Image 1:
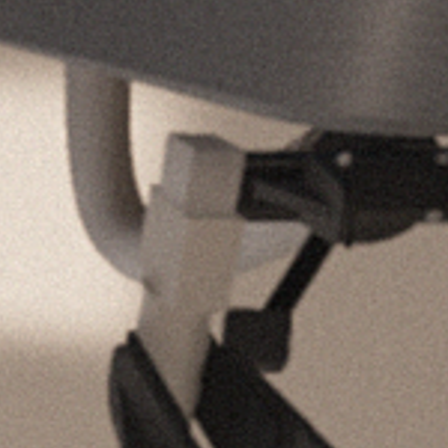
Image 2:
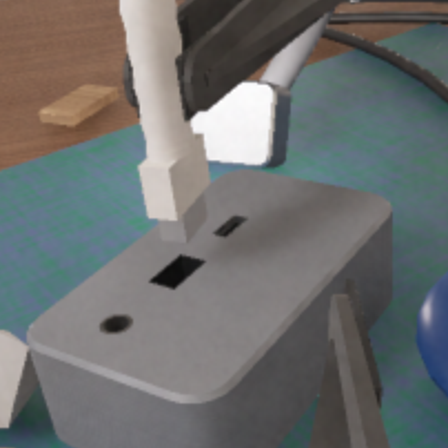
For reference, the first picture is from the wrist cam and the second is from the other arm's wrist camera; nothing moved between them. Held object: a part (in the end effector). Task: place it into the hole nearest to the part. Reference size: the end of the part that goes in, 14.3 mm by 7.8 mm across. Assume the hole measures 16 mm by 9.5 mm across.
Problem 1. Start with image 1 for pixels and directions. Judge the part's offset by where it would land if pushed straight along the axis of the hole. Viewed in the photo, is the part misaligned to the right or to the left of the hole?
Right
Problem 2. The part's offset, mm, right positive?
3.6 mm
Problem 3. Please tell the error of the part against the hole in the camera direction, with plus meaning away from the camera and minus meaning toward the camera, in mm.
-3.1 mm
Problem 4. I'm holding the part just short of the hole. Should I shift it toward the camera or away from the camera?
I should shift it away from the camera.
